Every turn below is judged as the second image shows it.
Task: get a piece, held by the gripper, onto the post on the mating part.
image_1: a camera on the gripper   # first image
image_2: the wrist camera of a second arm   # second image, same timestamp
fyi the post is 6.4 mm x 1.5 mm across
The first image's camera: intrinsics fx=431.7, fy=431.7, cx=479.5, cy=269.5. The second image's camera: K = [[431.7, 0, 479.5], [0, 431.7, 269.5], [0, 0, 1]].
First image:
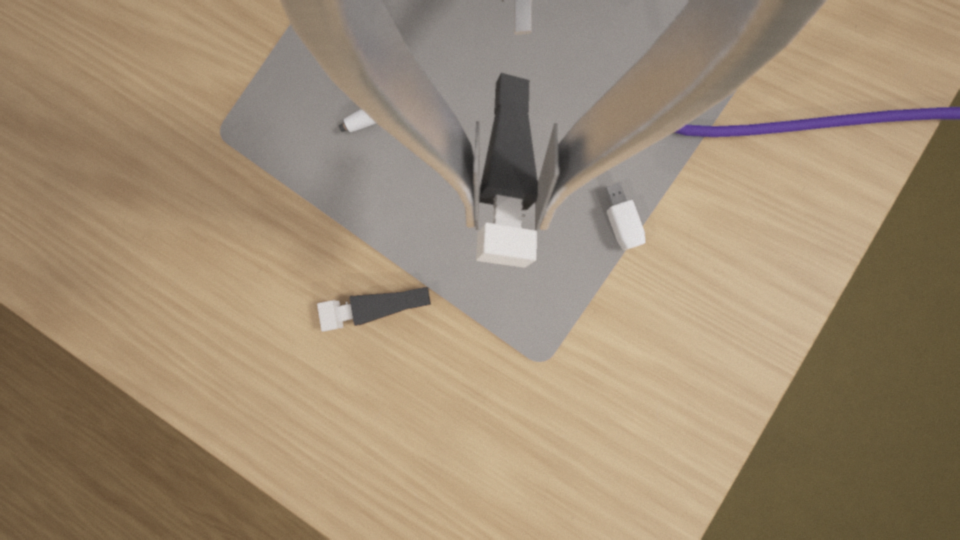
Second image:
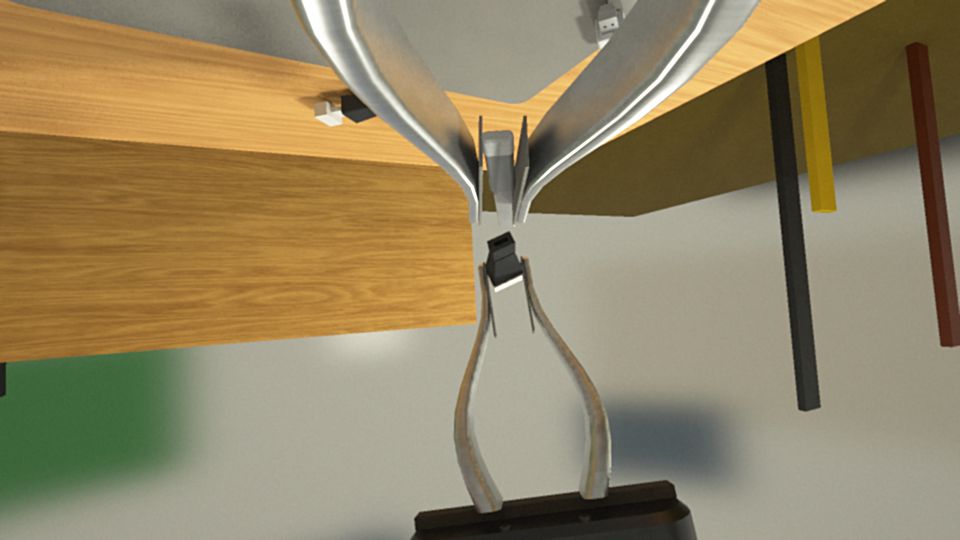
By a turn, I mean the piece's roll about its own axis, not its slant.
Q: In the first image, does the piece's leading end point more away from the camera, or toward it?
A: away
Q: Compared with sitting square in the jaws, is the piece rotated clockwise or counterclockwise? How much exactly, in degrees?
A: counterclockwise, 17°
